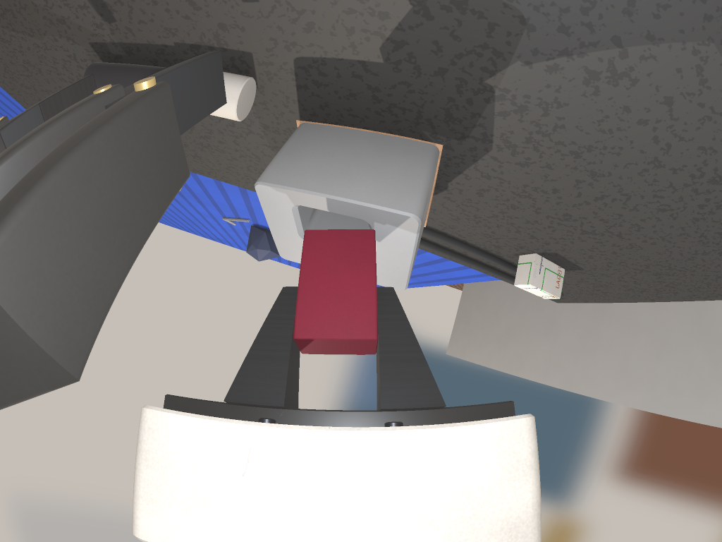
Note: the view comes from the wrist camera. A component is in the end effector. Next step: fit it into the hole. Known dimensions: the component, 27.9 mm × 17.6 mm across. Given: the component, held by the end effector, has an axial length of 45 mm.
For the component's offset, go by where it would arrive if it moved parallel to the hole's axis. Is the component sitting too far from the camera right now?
No

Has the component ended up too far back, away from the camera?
No

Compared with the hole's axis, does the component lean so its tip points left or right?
Left

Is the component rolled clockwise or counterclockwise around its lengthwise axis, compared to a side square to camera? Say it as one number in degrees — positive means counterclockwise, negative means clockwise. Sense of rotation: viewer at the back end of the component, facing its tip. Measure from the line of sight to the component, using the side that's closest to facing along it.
4
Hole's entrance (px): (332, 231)
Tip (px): (340, 242)
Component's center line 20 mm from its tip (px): (339, 285)
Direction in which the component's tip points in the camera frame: [0.00, -0.86, 0.52]
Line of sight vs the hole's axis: 56 deg
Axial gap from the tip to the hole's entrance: 7.5 mm
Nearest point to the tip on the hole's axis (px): (325, 244)
